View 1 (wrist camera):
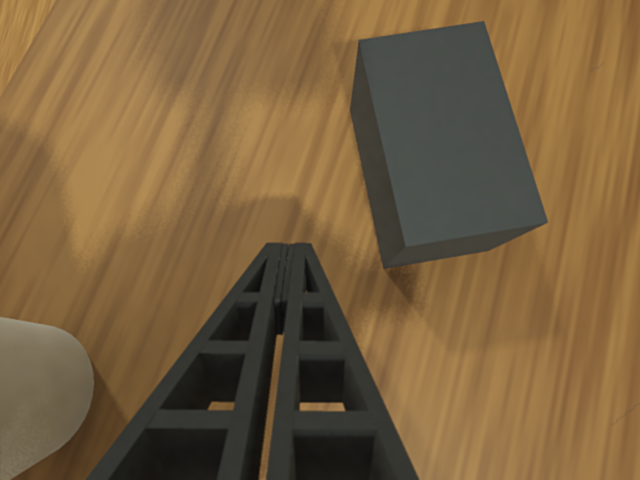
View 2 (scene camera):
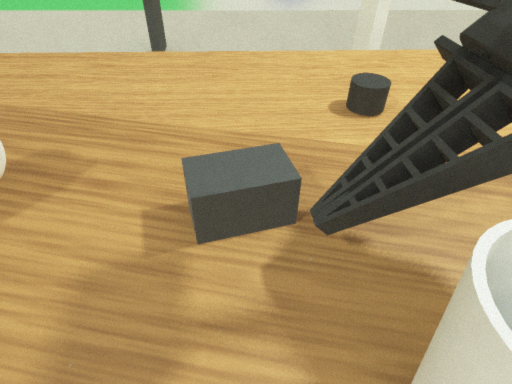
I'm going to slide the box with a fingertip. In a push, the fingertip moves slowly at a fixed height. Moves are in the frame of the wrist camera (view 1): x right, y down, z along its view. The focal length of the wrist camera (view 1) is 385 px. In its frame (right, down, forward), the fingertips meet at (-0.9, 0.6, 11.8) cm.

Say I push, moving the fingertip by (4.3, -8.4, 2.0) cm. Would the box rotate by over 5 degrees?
Yes.

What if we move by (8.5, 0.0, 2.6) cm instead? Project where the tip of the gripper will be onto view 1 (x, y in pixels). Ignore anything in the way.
(523, 255)

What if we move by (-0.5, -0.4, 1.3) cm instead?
(278, 246)

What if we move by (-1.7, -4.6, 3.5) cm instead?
(253, 140)

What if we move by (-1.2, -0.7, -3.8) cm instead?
(216, 236)

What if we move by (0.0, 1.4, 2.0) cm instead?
(294, 294)

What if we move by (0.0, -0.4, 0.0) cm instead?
(289, 244)

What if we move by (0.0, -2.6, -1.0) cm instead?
(286, 168)
